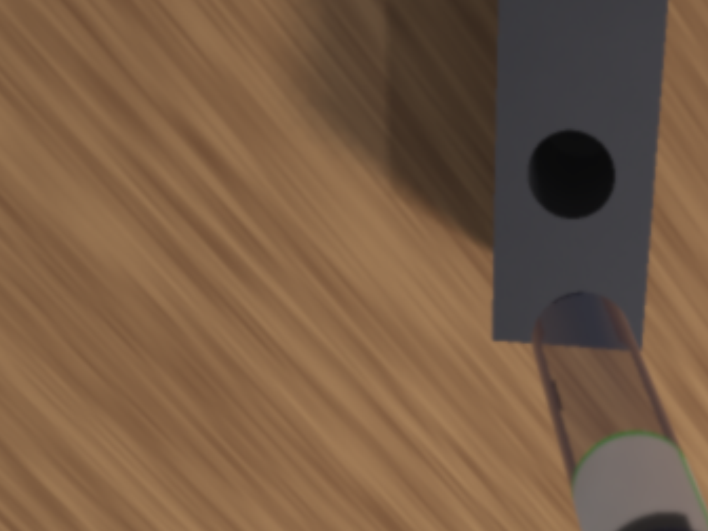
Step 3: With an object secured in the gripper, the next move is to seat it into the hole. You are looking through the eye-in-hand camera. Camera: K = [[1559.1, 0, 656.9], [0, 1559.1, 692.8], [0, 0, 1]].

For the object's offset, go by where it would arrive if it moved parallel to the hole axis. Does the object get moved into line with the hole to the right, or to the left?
left

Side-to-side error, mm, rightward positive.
4.7 mm

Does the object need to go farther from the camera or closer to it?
Closer to the camera, by 0.8 mm.

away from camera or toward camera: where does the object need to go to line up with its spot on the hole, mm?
toward camera, 0.8 mm

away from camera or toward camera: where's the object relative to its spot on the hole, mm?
away from camera, 0.8 mm

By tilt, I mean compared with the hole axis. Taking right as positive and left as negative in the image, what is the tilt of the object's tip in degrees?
-9°

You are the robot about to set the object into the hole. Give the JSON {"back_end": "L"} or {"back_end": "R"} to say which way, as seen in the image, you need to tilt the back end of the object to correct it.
{"back_end": "L"}
